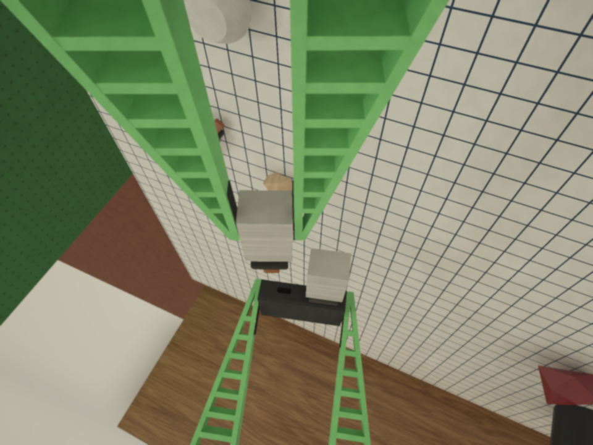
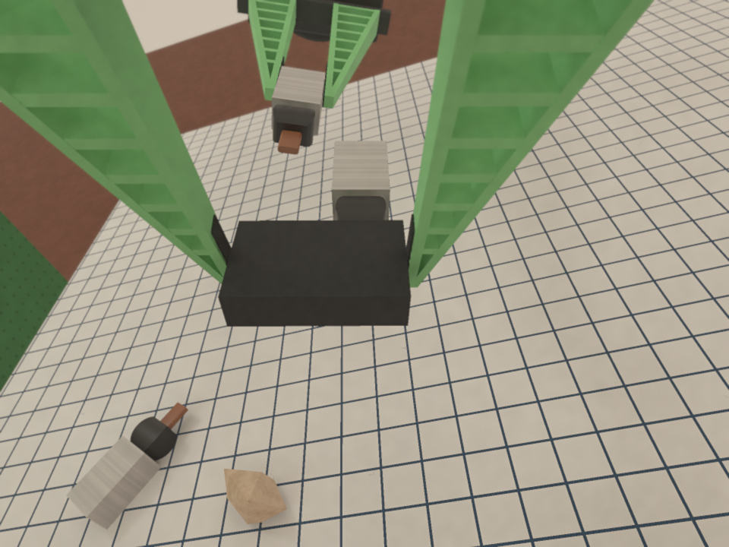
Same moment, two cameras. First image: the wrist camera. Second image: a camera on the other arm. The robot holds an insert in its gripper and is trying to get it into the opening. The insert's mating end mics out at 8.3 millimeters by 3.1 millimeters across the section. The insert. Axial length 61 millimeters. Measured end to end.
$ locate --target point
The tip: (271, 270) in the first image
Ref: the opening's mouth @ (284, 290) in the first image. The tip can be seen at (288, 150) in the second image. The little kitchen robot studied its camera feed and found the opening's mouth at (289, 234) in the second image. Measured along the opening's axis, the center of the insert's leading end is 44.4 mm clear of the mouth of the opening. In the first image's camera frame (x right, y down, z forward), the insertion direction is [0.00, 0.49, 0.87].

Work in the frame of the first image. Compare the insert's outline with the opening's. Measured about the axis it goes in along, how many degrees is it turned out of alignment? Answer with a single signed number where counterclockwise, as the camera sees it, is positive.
+8 degrees

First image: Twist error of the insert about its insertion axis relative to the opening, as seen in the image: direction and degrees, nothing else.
counterclockwise 8°
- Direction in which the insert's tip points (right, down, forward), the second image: [0.00, 0.70, -0.71]
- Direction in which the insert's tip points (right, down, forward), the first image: [-0.01, 0.50, 0.87]
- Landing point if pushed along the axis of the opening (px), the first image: (275, 298)
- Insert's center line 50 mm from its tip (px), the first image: (266, 221)
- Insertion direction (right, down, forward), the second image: [0.01, 0.71, -0.71]
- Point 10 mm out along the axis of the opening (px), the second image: (292, 216)
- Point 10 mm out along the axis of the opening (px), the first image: (283, 284)

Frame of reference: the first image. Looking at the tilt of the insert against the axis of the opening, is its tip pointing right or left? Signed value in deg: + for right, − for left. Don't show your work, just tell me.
-1
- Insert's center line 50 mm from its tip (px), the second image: (300, 94)

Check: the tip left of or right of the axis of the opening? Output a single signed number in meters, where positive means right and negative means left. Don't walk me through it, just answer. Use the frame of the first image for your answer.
-0.0057

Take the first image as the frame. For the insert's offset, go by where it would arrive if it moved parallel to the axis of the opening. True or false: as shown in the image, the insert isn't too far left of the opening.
False
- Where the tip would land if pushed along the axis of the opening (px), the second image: (274, 220)

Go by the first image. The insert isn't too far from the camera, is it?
No, it isn't.

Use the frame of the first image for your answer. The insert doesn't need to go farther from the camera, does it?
Yes, it does.
